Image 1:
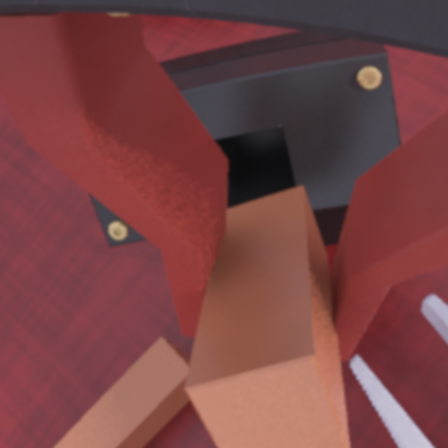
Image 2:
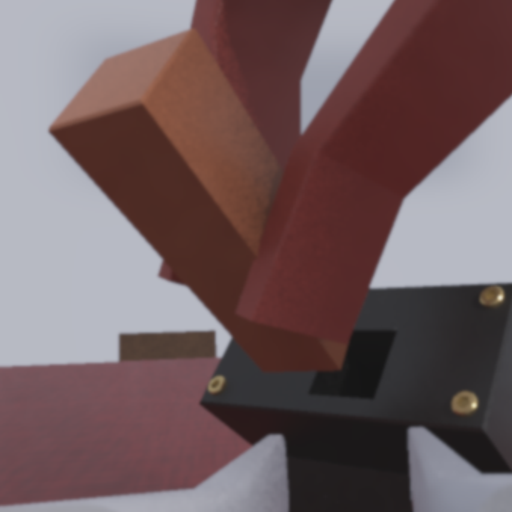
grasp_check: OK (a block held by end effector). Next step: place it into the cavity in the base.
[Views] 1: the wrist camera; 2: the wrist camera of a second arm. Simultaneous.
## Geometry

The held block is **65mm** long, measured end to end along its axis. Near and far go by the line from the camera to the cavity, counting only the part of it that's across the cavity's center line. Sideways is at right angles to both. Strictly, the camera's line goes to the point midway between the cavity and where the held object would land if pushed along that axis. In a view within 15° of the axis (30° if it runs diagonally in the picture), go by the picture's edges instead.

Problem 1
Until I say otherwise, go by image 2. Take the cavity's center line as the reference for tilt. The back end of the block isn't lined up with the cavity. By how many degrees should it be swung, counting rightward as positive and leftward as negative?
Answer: -3.9°

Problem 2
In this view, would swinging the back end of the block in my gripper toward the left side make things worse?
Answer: No

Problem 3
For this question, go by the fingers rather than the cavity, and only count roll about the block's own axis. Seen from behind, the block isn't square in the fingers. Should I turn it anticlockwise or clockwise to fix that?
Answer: clockwise

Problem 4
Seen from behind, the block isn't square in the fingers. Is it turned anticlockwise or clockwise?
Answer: anticlockwise

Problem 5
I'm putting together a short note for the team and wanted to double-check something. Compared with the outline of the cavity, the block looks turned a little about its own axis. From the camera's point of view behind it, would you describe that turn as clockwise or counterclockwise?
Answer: Counterclockwise

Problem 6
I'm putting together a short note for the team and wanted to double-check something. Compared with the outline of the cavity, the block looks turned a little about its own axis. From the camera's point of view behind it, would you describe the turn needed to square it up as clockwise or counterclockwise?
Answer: Clockwise

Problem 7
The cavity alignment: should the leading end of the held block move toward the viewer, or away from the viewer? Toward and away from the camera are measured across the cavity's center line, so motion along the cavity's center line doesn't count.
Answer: Away

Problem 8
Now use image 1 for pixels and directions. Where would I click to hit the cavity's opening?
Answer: [253, 168]

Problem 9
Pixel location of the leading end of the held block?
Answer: [276, 232]

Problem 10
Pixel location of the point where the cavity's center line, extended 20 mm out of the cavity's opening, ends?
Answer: [244, 198]

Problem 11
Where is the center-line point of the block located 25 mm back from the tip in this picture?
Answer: [275, 284]

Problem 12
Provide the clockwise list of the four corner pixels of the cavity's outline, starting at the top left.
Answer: [207, 140], [282, 126], [298, 196], [226, 208]

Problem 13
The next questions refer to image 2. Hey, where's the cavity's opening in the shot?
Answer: [352, 362]

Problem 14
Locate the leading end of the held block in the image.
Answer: [313, 336]

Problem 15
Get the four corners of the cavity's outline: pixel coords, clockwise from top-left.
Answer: [333, 329], [397, 329], [373, 399], [307, 394]

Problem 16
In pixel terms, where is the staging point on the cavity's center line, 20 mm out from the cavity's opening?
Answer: [312, 316]

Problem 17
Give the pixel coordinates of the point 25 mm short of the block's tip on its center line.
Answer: [256, 259]

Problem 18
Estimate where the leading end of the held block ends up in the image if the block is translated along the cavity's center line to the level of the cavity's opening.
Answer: [363, 391]

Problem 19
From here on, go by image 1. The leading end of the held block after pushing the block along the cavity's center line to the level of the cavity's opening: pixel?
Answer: [283, 191]

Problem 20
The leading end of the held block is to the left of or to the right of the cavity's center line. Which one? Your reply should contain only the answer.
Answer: Right

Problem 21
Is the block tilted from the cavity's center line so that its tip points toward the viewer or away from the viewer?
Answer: Away

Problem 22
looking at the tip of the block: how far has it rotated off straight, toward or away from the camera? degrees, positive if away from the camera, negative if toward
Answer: +3.4°
